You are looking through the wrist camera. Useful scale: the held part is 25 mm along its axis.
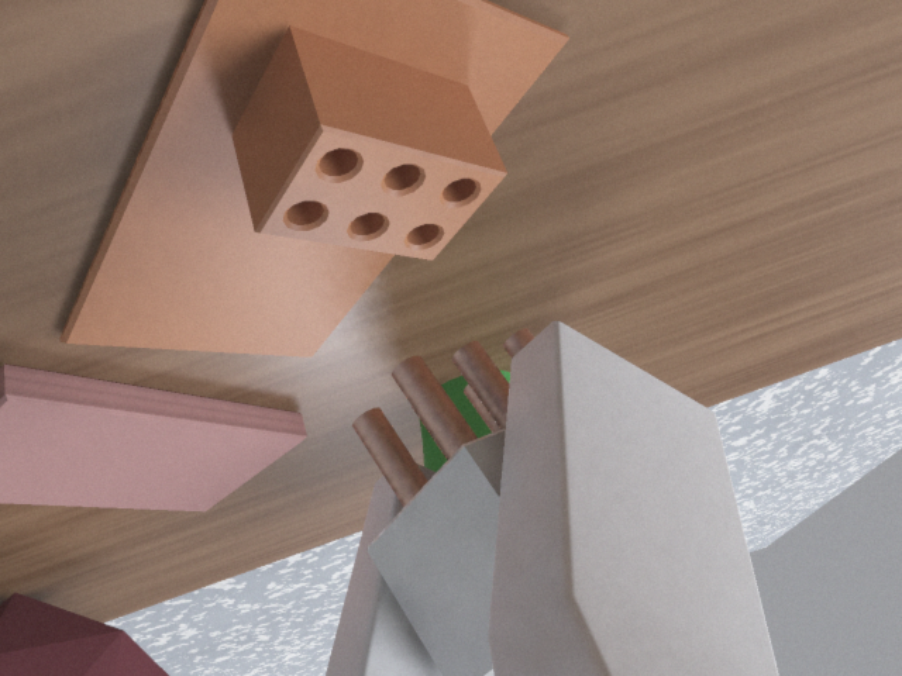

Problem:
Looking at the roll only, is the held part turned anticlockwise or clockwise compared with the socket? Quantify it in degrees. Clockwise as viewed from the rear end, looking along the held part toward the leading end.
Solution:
0.0°

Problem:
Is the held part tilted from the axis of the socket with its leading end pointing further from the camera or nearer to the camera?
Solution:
Nearer

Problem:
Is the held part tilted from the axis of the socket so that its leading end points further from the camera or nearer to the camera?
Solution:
Nearer

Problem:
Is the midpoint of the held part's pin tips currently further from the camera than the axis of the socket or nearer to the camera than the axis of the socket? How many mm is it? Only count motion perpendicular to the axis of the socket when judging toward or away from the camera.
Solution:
0 mm

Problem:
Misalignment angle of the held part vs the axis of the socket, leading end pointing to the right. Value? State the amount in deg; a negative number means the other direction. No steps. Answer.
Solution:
-15.2

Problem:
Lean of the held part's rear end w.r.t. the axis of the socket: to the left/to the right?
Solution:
Right

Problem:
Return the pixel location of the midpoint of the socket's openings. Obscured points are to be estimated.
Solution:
(385, 204)

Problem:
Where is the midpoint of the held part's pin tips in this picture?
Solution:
(444, 376)

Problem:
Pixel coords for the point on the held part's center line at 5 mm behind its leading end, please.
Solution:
(472, 416)

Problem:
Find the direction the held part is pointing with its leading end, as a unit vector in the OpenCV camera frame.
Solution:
[-0.55, -0.76, 0.34]

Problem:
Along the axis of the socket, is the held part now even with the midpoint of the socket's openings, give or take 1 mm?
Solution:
No

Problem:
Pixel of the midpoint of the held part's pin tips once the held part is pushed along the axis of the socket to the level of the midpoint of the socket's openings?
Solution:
(385, 205)

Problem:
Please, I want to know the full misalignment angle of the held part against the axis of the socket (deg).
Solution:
16.7°
